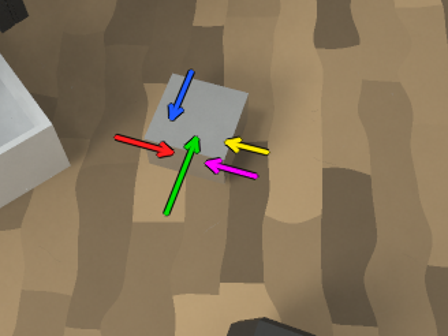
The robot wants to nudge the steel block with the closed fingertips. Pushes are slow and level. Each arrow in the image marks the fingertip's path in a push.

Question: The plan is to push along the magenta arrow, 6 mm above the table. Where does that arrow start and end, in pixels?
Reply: From [255, 176] to [207, 163]

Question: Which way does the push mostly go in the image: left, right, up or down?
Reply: left

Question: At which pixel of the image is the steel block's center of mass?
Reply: [198, 128]

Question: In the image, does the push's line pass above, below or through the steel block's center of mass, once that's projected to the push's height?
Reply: Below it

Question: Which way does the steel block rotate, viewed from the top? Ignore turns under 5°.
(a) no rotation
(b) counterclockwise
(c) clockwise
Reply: c
